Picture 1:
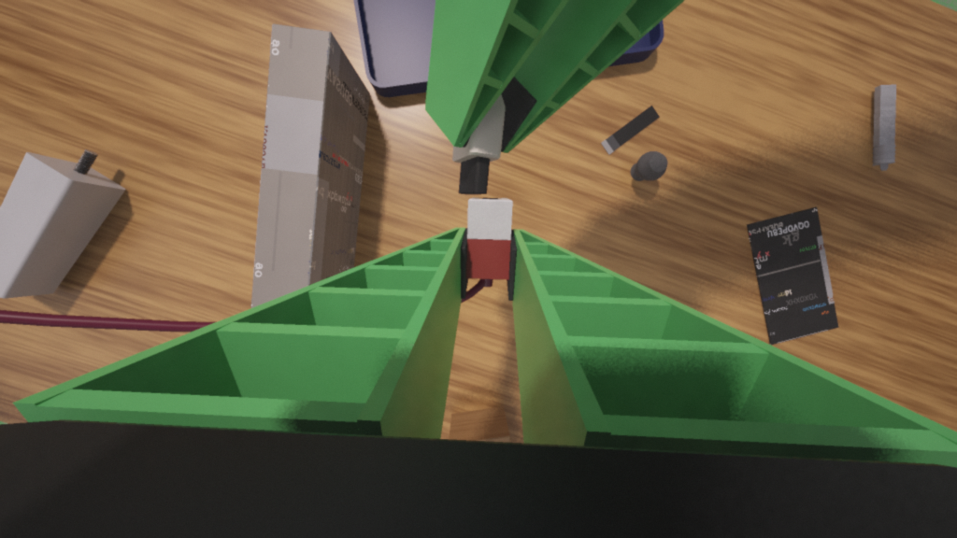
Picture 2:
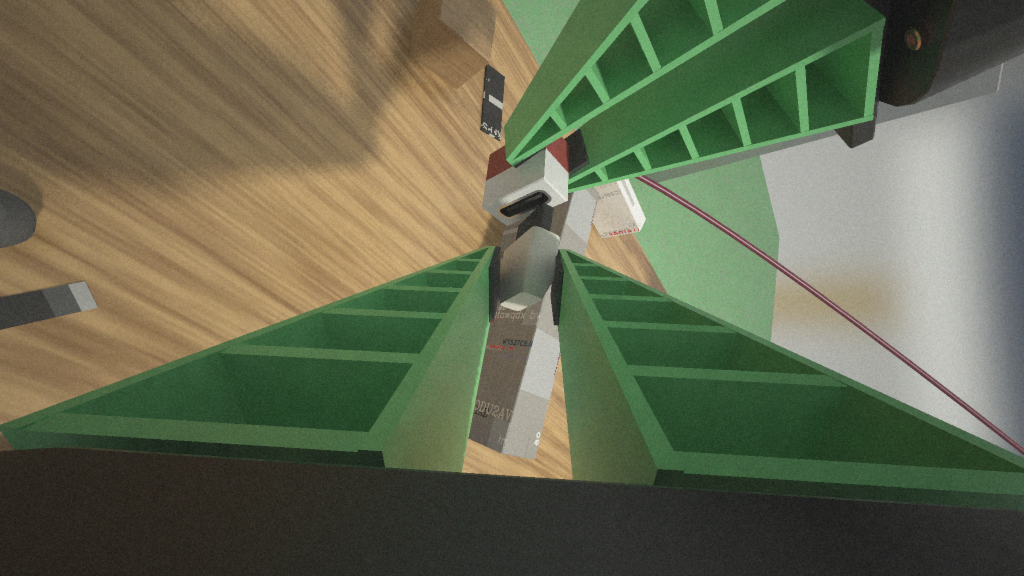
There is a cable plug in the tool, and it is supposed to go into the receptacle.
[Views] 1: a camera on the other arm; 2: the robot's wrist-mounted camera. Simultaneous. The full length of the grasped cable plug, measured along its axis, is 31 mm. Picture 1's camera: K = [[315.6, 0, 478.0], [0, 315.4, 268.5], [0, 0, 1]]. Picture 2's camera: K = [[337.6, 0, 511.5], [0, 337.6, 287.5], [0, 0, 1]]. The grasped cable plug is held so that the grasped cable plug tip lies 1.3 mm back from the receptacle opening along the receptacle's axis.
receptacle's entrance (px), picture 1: [490, 198]
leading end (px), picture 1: [471, 193]
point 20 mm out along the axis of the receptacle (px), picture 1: [492, 133]
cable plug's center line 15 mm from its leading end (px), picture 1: [475, 145]
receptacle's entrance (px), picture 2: [523, 205]
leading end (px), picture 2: [535, 217]
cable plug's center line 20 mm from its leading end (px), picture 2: [525, 270]
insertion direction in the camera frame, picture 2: [0.09, -0.91, 0.40]
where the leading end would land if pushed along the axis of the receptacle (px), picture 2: [535, 214]
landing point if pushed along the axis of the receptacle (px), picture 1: [471, 198]
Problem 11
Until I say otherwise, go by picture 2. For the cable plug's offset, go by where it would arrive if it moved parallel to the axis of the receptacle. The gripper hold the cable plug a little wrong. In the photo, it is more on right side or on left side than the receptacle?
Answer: Right side
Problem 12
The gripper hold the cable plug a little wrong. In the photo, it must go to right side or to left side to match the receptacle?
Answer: Left side
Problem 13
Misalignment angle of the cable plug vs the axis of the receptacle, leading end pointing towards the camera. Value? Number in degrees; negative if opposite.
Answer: 0
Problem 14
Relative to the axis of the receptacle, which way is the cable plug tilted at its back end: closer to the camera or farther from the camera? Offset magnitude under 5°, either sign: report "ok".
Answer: ok
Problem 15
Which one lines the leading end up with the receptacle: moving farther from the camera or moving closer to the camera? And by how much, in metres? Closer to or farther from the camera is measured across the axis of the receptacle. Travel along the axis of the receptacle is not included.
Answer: 0.0045 m closer
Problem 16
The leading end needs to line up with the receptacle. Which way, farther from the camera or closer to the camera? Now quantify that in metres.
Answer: 0.0045 m closer
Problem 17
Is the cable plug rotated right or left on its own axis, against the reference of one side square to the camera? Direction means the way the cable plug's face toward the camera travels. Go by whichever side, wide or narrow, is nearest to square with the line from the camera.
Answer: right
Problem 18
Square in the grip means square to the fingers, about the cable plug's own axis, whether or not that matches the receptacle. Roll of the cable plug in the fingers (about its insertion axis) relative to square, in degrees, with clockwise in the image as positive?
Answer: 29°
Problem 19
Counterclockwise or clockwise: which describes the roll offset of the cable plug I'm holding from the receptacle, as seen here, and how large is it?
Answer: Counterclockwise, 22°.
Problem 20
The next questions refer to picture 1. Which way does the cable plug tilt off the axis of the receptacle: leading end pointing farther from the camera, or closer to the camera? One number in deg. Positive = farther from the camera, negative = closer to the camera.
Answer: -4
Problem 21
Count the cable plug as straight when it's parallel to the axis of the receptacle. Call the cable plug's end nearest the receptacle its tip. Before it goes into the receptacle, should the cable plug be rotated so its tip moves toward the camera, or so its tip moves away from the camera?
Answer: It should be rotated so its tip moves away from the camera.
